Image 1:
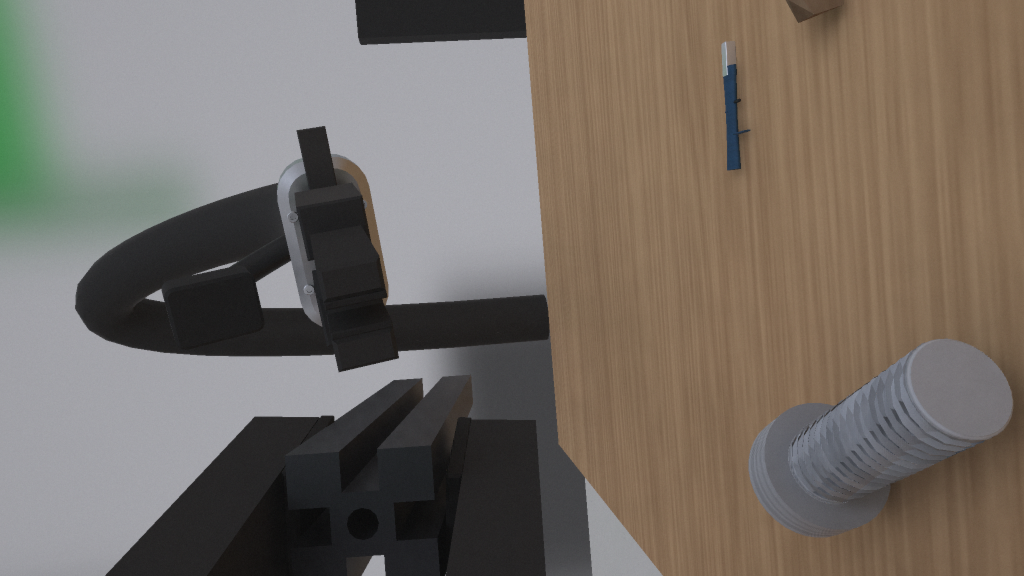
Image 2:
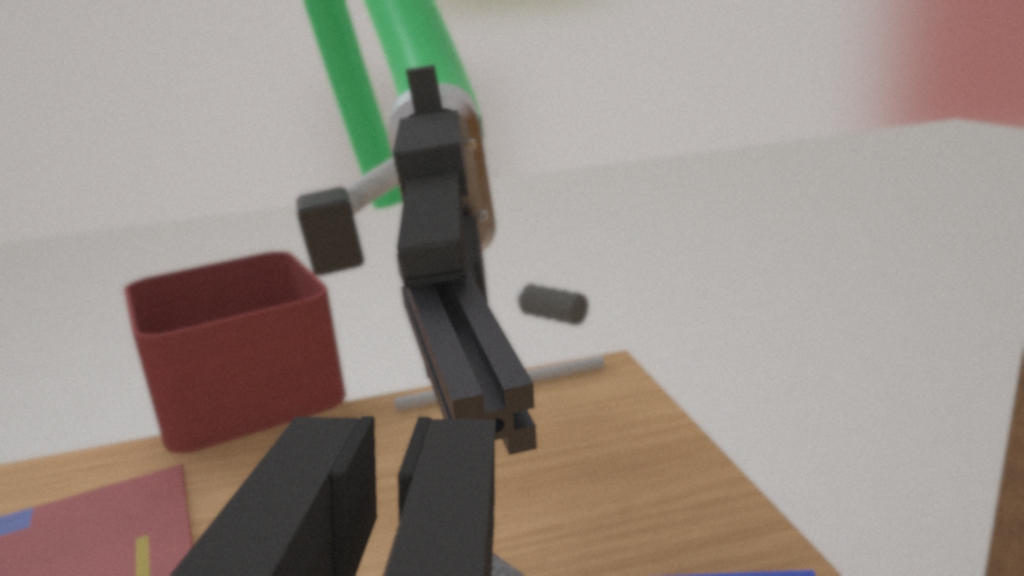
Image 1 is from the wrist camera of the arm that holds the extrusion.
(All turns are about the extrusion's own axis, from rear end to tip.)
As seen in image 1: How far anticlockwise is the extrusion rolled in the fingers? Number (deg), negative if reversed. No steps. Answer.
5

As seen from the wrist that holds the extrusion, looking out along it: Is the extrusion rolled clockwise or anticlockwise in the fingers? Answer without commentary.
Anticlockwise

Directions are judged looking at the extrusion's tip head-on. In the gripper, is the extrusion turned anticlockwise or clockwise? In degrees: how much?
5° clockwise

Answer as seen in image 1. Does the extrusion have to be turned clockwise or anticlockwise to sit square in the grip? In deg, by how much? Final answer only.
5° clockwise
